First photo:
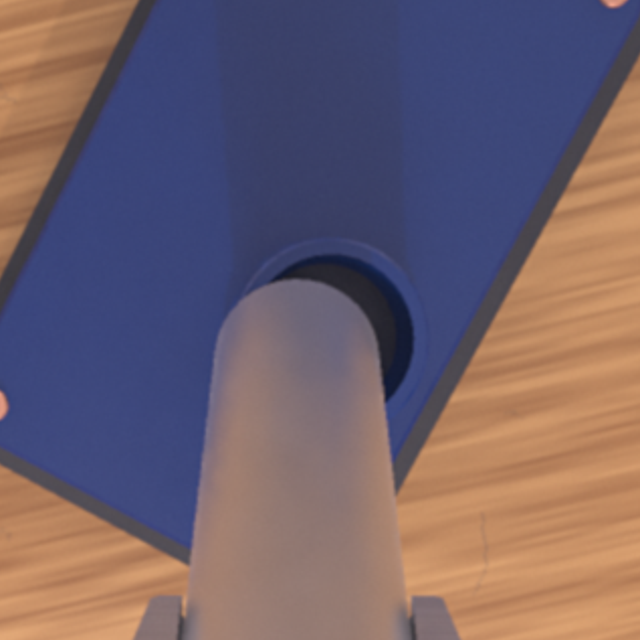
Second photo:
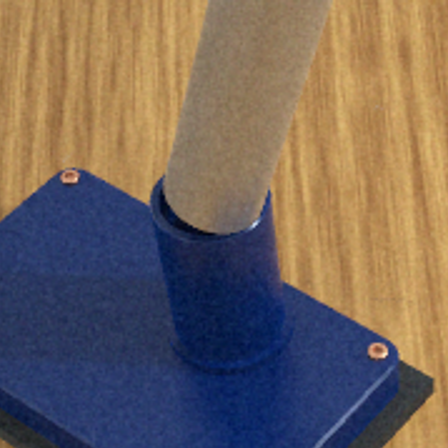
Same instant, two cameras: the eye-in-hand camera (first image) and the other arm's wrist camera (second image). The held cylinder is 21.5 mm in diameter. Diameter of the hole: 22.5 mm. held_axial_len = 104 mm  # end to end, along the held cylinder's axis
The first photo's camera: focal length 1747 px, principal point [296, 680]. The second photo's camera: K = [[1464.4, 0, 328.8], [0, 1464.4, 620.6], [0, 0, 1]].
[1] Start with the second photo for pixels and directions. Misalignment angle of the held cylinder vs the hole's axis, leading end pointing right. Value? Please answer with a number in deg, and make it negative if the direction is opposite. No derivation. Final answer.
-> -18
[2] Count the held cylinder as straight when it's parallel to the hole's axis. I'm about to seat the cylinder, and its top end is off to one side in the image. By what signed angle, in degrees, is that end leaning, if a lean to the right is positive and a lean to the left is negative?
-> 18°
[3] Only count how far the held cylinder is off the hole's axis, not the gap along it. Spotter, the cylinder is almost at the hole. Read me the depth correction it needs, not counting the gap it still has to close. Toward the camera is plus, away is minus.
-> -5.2 mm
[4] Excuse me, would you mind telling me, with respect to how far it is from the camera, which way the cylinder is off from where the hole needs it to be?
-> Too near the camera
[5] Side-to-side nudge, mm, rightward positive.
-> -0.9 mm
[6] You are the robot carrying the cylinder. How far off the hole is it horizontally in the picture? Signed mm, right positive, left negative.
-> +0.9 mm
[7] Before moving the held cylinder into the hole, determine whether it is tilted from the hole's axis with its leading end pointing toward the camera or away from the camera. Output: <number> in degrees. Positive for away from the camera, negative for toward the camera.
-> 7
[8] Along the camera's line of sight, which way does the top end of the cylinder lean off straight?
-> Toward the camera
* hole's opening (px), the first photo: [330, 340]
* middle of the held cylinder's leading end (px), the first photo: [296, 359]
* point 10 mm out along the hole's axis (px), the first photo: [333, 340]
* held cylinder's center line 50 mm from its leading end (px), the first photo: [296, 522]
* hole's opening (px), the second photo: [209, 197]
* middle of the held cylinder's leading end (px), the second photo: [213, 193]
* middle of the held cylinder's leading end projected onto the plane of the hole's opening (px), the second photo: [216, 213]
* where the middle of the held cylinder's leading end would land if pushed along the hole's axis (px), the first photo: [296, 359]
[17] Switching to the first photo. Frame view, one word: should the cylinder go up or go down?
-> up
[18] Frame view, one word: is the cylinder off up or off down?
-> down
